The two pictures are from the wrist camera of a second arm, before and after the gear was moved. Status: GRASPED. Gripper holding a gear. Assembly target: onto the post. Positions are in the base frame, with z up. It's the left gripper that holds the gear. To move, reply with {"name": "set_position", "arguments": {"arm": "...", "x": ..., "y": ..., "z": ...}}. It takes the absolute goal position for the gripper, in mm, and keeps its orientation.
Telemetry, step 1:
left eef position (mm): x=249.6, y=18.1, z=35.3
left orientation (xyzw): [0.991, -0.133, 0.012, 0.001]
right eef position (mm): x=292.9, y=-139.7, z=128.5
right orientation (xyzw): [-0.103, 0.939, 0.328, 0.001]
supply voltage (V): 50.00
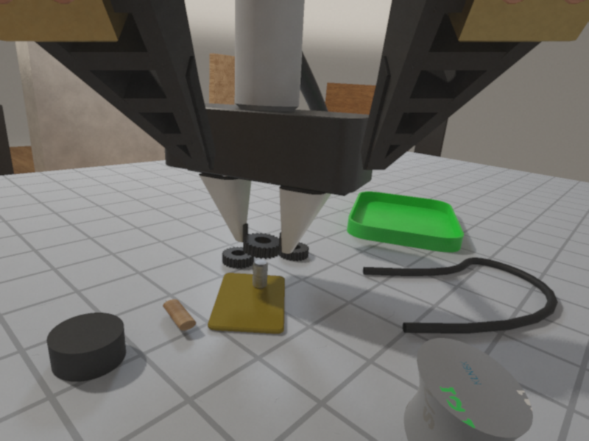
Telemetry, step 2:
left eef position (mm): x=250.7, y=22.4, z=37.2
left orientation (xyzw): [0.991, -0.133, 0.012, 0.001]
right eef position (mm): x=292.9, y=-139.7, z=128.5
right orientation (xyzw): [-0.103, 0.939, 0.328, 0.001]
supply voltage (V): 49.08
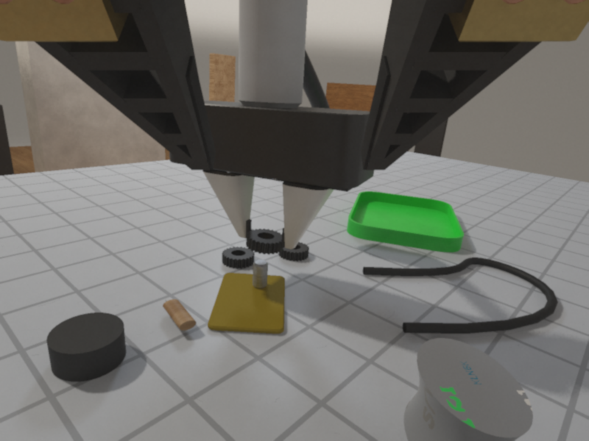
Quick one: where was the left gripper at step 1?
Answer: x=249.6, y=18.1, z=35.3
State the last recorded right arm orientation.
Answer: [-0.103, 0.939, 0.328, 0.001]
